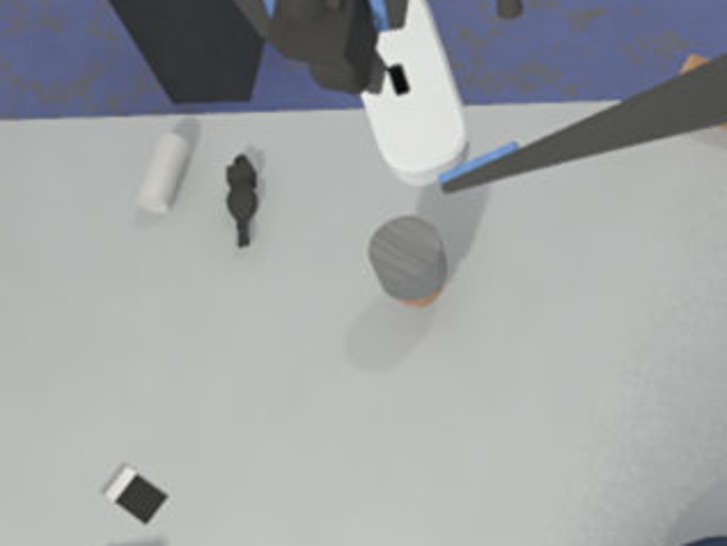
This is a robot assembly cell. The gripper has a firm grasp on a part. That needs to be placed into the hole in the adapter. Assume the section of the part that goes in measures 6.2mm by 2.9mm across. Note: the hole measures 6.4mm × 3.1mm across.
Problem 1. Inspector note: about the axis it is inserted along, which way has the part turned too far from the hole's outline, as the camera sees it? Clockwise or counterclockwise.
clockwise

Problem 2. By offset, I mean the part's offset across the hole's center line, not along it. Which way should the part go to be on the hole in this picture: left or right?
right

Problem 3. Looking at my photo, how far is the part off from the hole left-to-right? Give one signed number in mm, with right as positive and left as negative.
-1.9 mm

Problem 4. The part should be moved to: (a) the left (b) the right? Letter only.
b

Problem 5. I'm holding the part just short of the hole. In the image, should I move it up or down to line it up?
up

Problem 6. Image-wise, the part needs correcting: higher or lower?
Higher

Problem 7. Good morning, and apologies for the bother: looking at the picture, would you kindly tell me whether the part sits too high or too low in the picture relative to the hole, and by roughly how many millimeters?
Too low, by 6.2 mm

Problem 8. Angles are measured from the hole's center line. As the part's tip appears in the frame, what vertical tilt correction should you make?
Tip tilted down

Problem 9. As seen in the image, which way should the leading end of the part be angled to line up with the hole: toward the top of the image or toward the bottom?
bottom

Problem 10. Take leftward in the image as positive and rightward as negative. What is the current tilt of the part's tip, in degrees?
-3.3°

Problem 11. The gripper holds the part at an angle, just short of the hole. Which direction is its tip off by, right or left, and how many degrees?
Right, 3.3 degrees
